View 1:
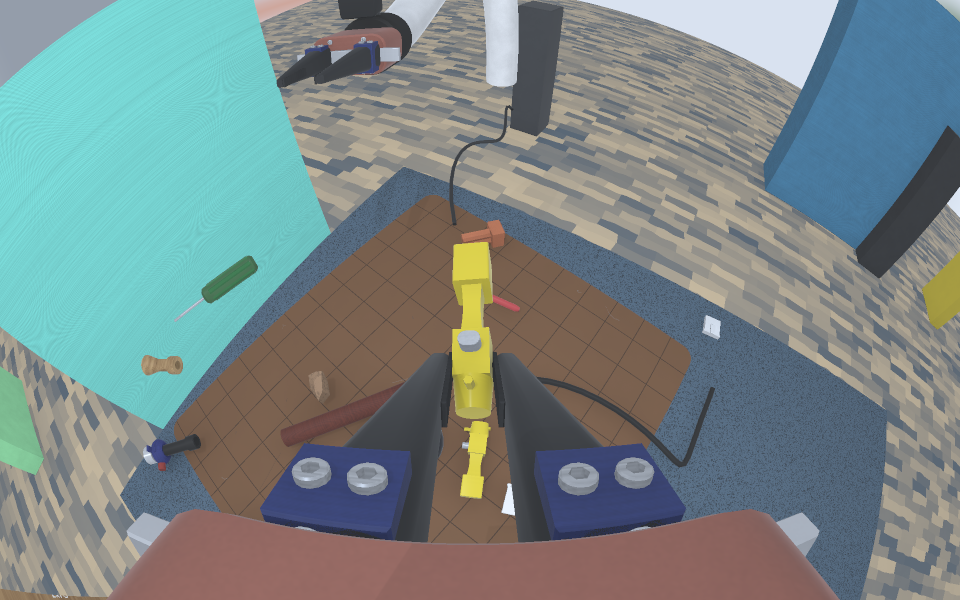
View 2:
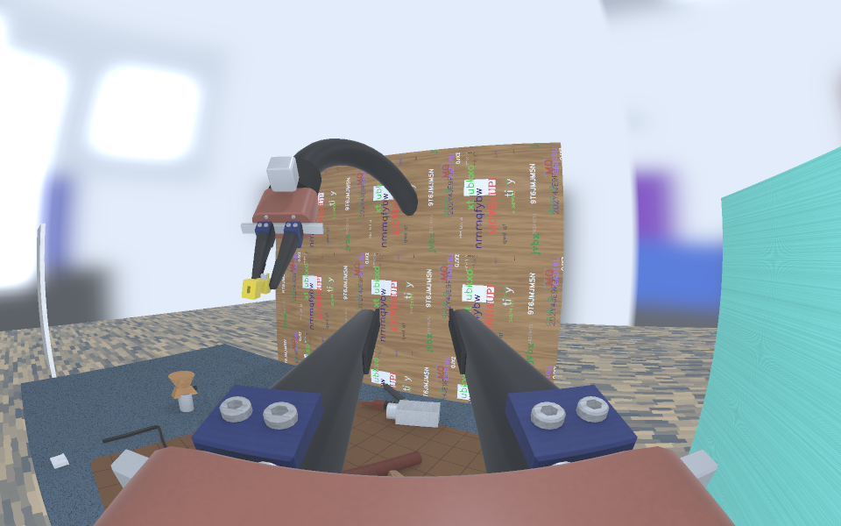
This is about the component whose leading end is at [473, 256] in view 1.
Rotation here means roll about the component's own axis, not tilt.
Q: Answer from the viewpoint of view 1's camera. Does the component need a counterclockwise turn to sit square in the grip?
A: No
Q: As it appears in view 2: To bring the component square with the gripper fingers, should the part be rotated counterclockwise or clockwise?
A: Counterclockwise
